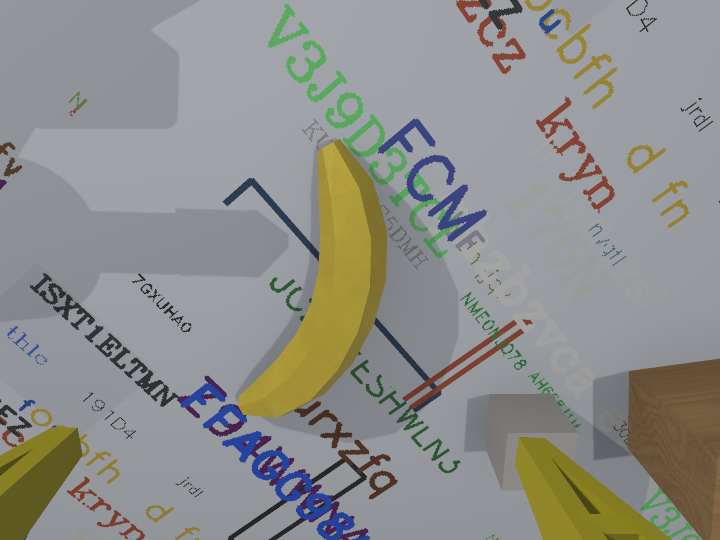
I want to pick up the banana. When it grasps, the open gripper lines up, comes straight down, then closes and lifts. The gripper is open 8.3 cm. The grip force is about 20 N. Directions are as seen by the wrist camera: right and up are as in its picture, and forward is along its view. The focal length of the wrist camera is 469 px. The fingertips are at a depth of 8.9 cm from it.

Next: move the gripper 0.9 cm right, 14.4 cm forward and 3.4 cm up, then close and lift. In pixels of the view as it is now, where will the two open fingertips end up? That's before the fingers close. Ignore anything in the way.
(271, 267) and (438, 271)

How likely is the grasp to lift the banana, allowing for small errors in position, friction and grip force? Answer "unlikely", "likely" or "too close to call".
too close to call
